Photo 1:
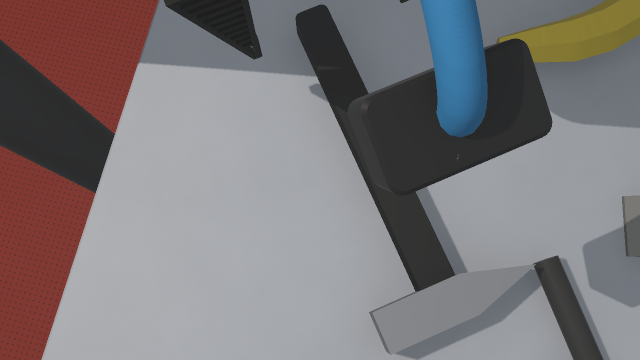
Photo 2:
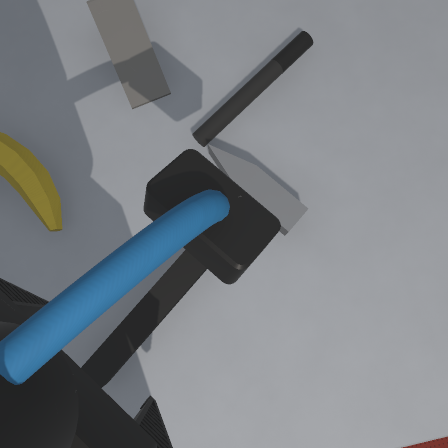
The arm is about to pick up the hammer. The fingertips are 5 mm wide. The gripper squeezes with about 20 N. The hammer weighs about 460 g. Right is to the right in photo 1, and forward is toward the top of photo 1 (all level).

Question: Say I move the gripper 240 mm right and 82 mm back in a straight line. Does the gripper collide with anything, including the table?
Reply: No.
